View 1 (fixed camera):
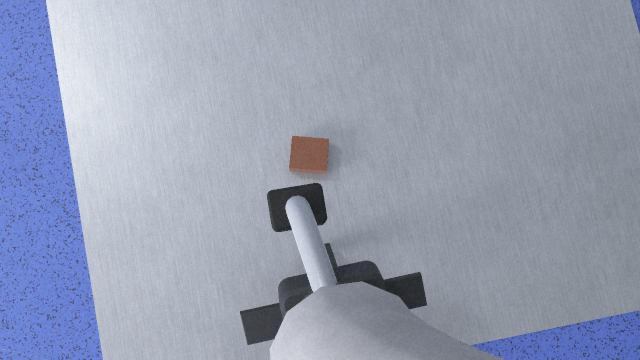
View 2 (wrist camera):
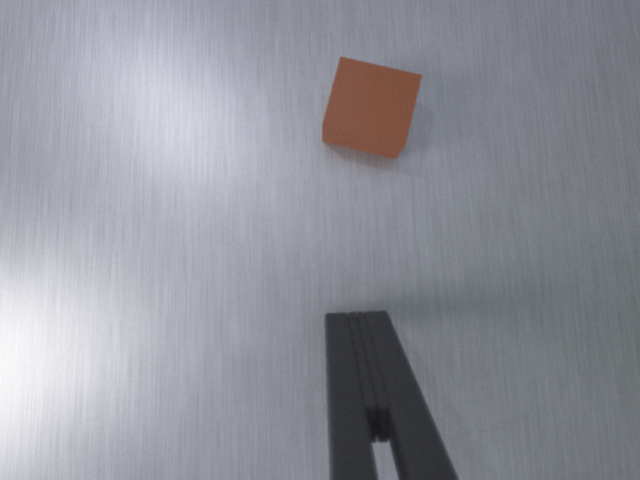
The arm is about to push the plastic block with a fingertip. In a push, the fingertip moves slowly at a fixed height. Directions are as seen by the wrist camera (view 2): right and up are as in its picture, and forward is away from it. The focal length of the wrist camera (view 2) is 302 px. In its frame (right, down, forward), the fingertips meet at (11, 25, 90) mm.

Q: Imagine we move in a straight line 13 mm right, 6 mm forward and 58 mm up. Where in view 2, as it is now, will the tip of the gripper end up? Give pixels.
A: (395, 137)

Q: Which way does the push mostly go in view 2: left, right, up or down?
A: up

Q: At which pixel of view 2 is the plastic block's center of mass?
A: (369, 110)

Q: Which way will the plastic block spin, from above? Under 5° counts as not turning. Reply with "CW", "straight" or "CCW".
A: CCW
